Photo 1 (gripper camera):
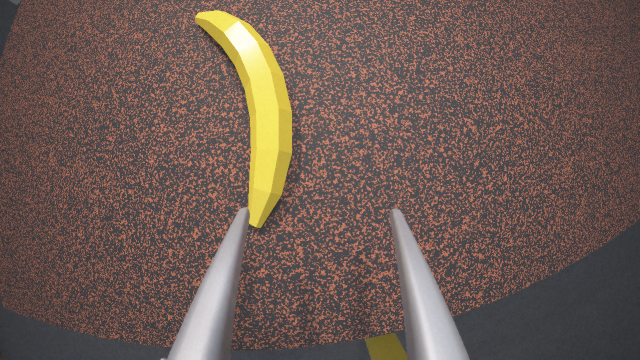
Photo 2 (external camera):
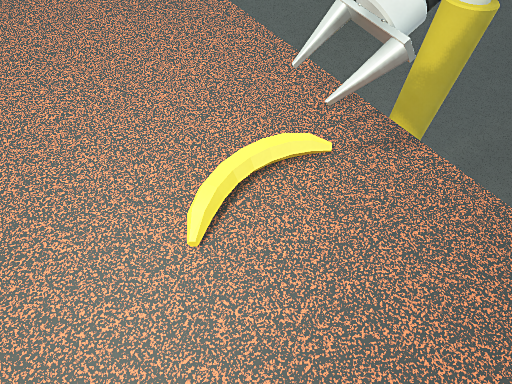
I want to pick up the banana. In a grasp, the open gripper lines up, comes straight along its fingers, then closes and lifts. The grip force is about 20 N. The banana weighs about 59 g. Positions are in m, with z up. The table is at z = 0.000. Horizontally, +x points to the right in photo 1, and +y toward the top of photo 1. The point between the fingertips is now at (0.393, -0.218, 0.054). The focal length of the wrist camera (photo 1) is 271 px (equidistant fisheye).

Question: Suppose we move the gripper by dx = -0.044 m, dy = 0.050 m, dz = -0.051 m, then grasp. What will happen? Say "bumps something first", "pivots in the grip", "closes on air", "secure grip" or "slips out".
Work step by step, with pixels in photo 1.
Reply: Open fingertips: (207, 130) and (299, 128)
Their height above the table: 0.003 m
Way in: clear.
The fingers overlap it by 0.032 m from their tips.
Width at the pads: 0.026 m
Once gripped, the pads press on it about 10° from head-on.
Weight: about 59 g
Center of mass: (252, 87)
The pads can hold that.
Answer: secure grip

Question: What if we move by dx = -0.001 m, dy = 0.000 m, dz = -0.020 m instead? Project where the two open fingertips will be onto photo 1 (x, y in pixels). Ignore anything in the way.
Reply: (257, 208) and (379, 209)

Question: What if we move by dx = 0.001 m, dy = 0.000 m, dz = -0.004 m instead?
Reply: (252, 210) and (389, 211)

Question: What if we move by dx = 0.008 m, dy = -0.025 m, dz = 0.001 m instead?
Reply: (268, 267) and (406, 266)

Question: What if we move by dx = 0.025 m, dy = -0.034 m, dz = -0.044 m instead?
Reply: (309, 262) and (408, 260)

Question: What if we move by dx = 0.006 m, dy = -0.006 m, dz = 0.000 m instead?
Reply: (261, 224) and (402, 224)

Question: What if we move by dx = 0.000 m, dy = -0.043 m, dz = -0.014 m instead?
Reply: (258, 291) and (380, 292)

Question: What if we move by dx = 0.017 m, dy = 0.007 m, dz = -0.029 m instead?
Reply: (294, 195) and (406, 195)
